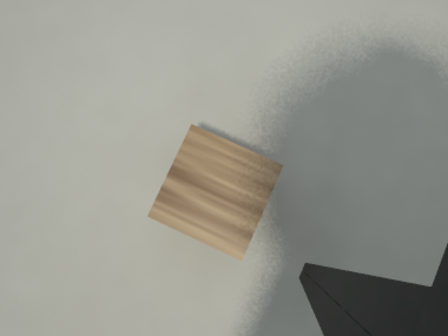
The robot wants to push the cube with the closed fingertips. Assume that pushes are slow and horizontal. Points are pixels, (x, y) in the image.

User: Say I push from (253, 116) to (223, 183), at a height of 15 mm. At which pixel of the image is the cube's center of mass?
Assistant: (217, 192)

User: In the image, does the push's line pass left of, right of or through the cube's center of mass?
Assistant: Through it

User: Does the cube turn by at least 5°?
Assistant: No.
